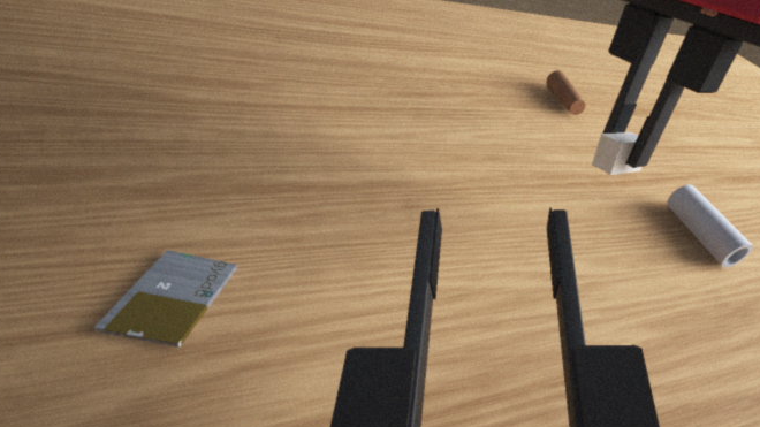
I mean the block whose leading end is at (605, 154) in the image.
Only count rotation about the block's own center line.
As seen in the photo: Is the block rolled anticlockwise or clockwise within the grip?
Anticlockwise
